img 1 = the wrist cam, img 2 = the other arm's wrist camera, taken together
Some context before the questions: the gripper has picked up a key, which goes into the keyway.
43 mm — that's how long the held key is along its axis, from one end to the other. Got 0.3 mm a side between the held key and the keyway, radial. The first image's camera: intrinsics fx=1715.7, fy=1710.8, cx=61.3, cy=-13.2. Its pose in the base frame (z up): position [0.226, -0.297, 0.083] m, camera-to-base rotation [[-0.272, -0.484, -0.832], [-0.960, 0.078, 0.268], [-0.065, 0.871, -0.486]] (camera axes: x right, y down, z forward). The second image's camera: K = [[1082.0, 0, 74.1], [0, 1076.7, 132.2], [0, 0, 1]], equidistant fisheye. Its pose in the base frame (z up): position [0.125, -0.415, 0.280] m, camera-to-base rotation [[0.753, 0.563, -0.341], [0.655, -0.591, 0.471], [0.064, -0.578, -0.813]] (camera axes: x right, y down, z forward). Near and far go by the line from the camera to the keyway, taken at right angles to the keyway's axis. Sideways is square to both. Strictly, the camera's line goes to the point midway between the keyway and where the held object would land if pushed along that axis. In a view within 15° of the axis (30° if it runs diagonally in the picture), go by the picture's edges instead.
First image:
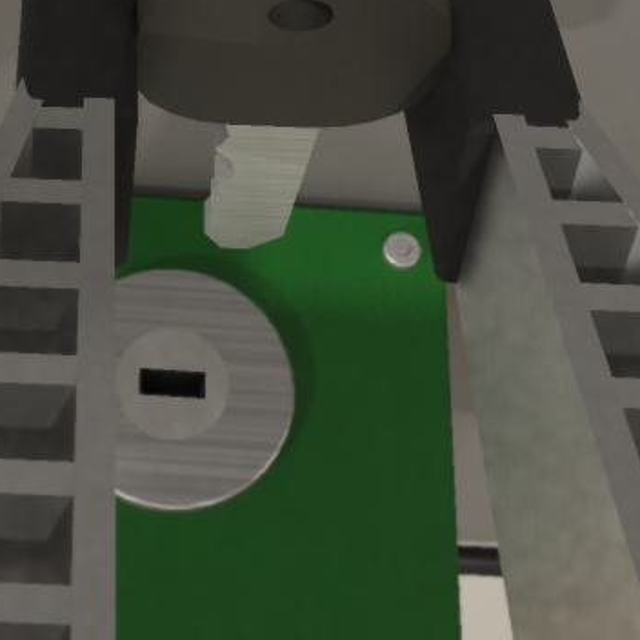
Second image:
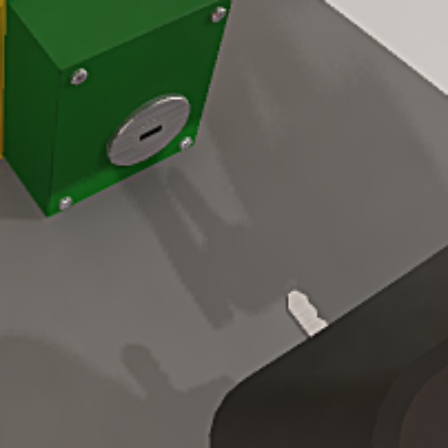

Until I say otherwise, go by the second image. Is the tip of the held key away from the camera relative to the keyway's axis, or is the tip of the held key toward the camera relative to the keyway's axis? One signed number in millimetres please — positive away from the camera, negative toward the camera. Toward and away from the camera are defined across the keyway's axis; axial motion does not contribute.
-5.8
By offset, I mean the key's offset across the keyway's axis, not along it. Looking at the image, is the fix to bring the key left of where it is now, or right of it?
The fix is to bring it left.
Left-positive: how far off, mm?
-2.7 mm
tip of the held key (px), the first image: (233, 233)
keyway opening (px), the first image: (172, 383)
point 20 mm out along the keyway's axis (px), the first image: (186, 329)
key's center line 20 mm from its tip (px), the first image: (262, 126)
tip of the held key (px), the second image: (290, 294)
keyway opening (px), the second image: (150, 132)
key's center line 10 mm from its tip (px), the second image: (313, 323)
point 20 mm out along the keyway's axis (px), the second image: (190, 182)
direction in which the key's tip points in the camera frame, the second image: [-0.53, -0.72, 0.45]
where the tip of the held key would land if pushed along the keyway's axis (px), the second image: (152, 120)
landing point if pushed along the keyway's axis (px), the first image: (172, 438)
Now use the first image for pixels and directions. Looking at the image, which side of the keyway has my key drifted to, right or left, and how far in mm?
Right, 1.7 mm
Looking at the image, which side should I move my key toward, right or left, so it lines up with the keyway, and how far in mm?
Left, 1.7 mm
